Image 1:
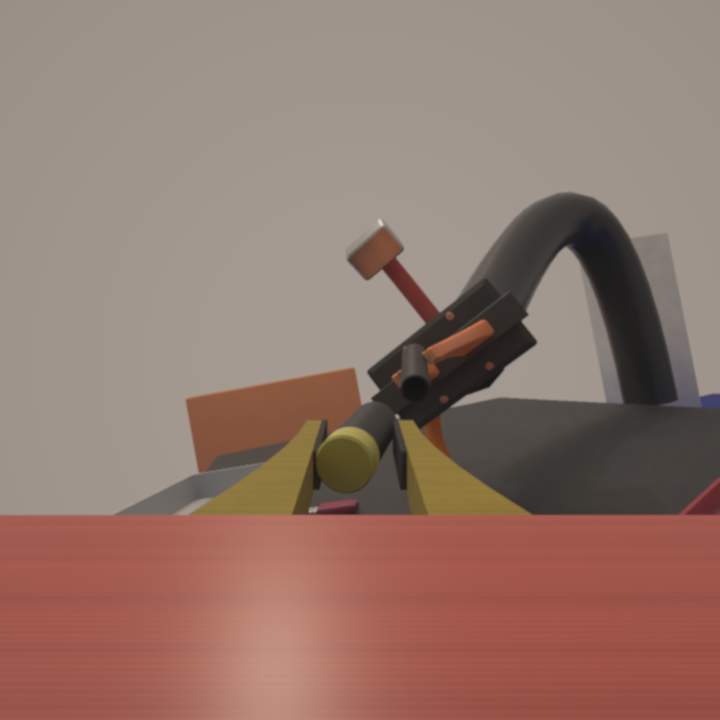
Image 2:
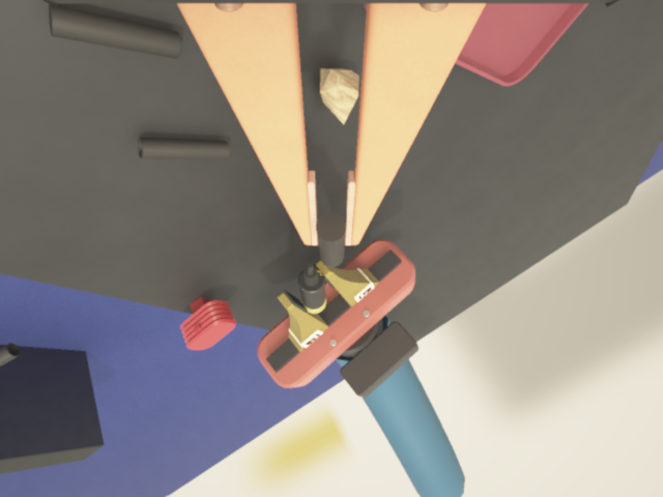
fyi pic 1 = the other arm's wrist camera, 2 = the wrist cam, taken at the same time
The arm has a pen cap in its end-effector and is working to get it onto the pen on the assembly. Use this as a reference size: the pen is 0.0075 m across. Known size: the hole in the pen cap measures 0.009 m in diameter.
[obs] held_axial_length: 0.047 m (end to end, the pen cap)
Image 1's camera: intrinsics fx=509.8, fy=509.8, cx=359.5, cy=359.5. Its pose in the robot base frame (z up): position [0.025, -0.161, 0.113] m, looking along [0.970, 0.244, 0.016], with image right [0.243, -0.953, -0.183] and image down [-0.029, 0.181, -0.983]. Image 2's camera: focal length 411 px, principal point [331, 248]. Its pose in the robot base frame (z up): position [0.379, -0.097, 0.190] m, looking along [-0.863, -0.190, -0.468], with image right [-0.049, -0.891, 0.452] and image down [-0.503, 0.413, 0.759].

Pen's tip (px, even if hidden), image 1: [385, 409]
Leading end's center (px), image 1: [415, 389]
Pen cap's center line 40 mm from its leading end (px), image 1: [414, 359]
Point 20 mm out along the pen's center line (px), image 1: [394, 397]
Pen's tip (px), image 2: [309, 265]
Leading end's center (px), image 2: [332, 255]
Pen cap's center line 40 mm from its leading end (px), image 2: [331, 231]
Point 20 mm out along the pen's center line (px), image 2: [307, 248]
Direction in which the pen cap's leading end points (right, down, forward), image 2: [0.01, 0.24, 0.97]
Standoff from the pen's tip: 9.2 mm
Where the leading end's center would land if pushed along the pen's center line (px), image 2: [332, 263]
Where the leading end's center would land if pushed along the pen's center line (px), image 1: [412, 394]
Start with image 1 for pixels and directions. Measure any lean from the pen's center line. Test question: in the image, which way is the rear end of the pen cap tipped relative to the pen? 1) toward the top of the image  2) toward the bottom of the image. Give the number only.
1
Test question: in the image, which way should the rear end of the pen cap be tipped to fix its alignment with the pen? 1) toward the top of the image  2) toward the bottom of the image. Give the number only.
2
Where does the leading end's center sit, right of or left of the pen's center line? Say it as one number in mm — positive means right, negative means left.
+9.3
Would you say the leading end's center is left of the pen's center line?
No
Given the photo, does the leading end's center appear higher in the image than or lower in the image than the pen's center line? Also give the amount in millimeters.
Higher, 5.9 mm
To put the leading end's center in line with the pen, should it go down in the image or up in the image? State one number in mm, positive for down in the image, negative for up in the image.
+5.9
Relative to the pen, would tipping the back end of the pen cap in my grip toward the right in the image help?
Yes
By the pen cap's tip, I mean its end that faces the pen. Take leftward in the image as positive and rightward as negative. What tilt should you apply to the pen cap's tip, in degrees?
7.2°
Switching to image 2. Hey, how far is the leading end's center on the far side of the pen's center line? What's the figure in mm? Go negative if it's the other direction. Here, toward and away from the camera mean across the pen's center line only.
+0.6
